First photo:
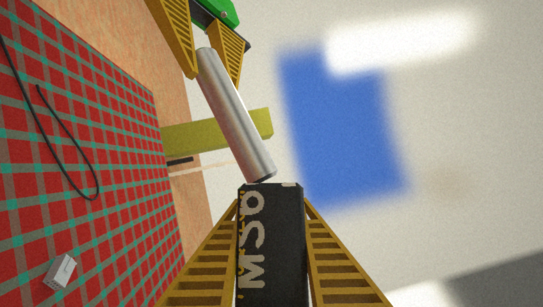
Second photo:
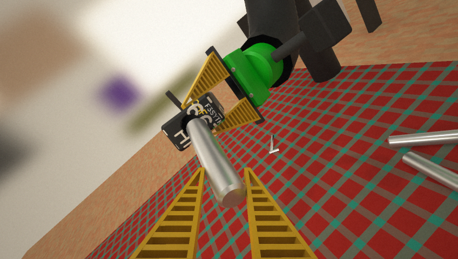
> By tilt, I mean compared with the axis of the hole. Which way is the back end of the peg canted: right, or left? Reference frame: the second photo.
It's canted right.

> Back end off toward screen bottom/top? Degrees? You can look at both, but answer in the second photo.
Toward screen bottom, 17°

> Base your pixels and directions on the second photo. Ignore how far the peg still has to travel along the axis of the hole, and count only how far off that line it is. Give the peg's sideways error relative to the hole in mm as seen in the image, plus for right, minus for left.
+4.0 mm

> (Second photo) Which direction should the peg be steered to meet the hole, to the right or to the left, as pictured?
It should be steered to the left.
